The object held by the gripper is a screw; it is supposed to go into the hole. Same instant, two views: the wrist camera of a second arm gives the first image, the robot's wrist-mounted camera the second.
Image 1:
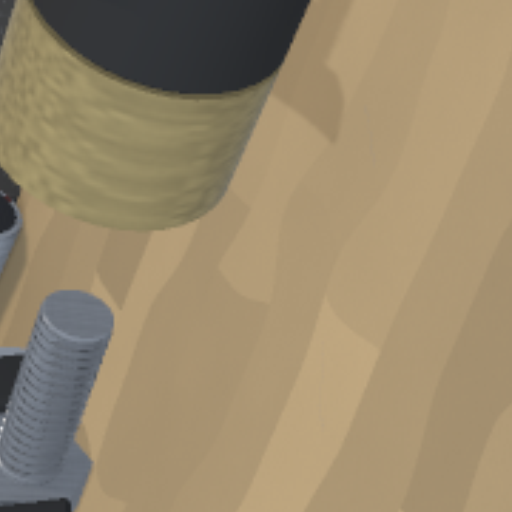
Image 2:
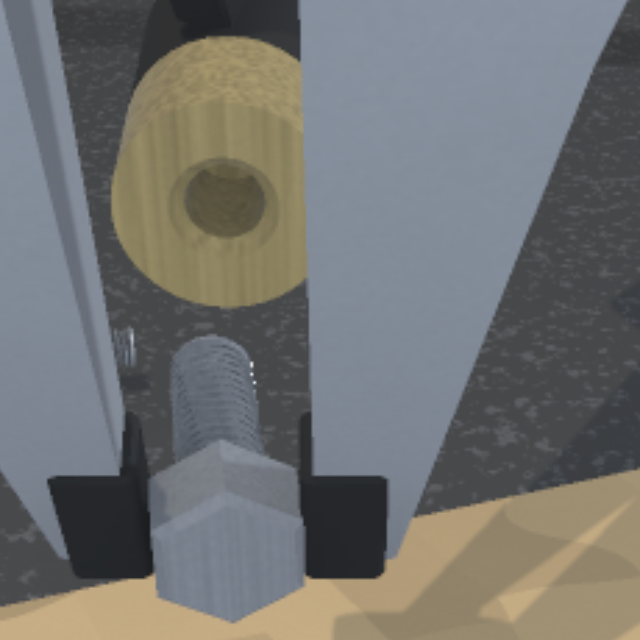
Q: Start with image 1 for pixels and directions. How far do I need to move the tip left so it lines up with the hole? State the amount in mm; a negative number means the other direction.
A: 3.3
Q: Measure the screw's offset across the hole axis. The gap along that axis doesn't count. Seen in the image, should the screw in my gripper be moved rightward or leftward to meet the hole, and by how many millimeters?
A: Leftward, 3.3 mm
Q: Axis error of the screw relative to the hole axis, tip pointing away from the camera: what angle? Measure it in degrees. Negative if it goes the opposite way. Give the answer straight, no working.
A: 6
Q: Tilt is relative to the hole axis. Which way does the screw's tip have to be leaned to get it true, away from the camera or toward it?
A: Toward
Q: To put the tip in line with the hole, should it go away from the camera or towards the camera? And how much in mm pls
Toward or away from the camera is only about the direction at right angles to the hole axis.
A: 1.2 mm towards
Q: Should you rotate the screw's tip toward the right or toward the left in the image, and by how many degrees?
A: Toward the right, 2°
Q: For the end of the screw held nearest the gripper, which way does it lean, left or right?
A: right
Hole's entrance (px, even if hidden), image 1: [110, 137]
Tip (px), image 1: [78, 313]
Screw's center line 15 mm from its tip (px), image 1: [42, 417]
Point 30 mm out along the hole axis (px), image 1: [31, 346]
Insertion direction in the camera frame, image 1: [0.35, -0.75, -0.56]
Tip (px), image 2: [210, 368]
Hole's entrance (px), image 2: [224, 209]
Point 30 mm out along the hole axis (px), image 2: [206, 371]
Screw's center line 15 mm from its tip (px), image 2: [220, 463]
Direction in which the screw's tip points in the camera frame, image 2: [-0.10, -0.67, 0.73]
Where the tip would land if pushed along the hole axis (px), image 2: [224, 238]
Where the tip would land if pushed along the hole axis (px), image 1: [146, 141]
